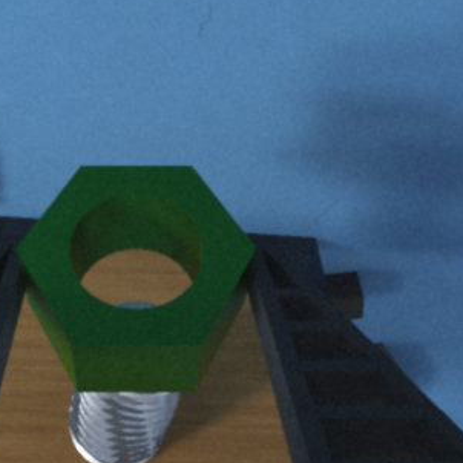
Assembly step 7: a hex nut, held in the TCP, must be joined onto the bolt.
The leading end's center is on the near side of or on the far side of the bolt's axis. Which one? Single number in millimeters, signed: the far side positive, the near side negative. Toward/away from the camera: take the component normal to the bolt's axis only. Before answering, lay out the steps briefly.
Leading end at (136, 301), bolt at (141, 346)
Gap along the axis ≈ 12.6 mm
Pushed straight on, it lands at (127, 333)
Its miss has a component of 7.8 px to the far side
Scale that way ≈ 4.12 px/mm
Offset = 7.8 / 4.12 = 1.9 mm
Final answer: 1.9
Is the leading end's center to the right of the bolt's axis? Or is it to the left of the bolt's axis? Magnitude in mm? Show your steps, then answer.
Leading end at (136, 301), bolt at (141, 346)
Gap along the axis ≈ 12.6 mm
Pushed straight on, it lands at (127, 333)
Its miss has a component of 17.5 px left
Scale that way ≈ 4.69 px/mm
Offset = 17.5 / 4.69 = 3.7 mm
Final answer: left, 3.7 mm
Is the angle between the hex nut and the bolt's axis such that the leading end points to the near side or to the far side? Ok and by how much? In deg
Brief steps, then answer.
If it were straight, the hex nut would be seen about 34° from end-on
It's seen about 28° from end-on
Its tail end leans 34 - 28 = 6° to the near side, so its leading end points to the far side
Final answer: far side, 6 deg
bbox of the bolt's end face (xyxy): [91, 302, 191, 394]
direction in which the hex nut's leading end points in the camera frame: [0.00, 0.65, 0.76]
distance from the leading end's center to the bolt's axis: 4.2 mm
